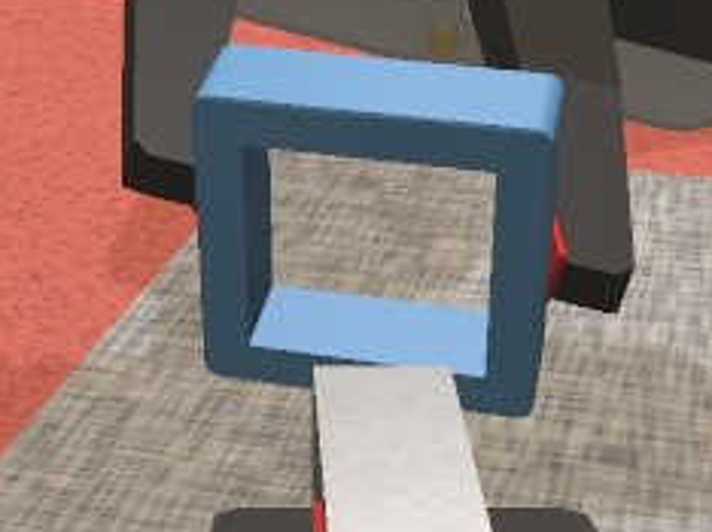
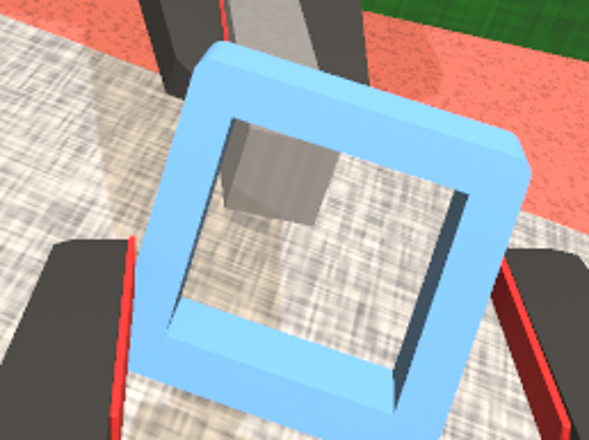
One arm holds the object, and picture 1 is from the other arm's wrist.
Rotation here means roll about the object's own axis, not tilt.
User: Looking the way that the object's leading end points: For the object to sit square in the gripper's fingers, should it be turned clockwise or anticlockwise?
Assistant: Anticlockwise

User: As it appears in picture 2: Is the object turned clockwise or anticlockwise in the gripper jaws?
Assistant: Clockwise

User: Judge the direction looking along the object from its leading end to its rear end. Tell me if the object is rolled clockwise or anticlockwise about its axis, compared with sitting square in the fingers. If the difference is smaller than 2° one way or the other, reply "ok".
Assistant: Anticlockwise

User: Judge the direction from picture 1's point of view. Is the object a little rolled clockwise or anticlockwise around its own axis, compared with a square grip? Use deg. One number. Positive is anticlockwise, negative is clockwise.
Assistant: 15
